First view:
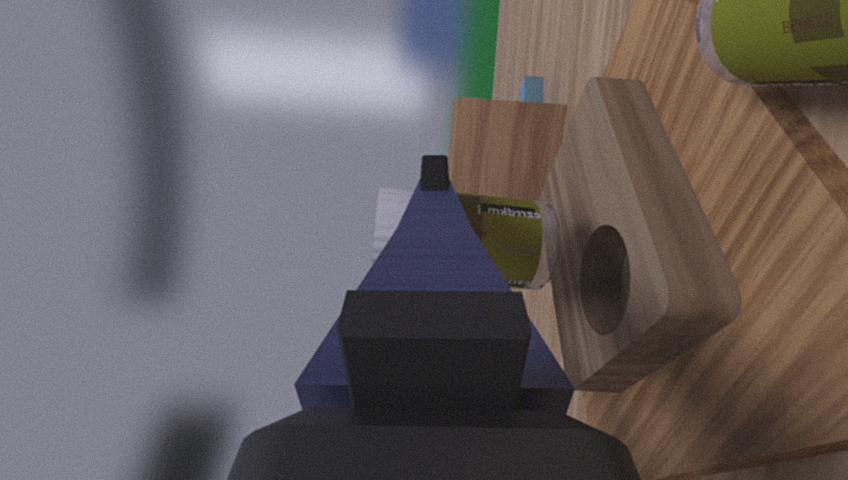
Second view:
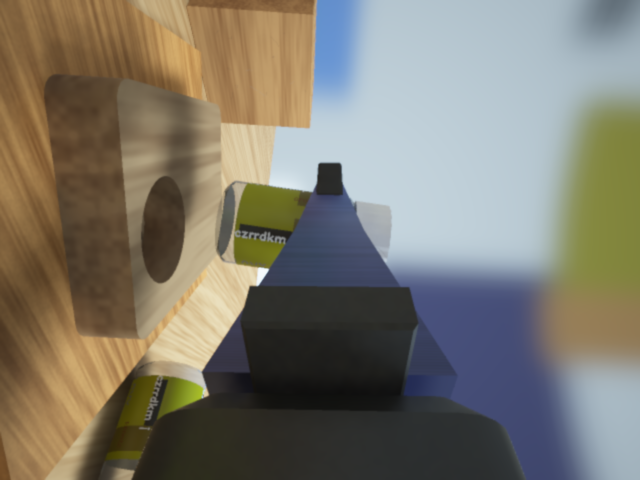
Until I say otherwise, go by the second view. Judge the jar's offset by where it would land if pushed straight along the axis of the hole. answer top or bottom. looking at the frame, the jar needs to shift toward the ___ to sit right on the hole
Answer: bottom

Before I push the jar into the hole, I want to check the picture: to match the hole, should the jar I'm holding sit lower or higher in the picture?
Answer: lower

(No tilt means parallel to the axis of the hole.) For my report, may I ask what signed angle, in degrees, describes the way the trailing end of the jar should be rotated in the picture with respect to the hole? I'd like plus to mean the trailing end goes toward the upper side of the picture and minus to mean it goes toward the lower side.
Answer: +5°

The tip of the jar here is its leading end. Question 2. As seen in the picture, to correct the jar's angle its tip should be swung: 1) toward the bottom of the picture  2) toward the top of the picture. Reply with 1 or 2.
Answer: 1

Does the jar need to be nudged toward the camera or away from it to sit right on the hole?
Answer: Toward it
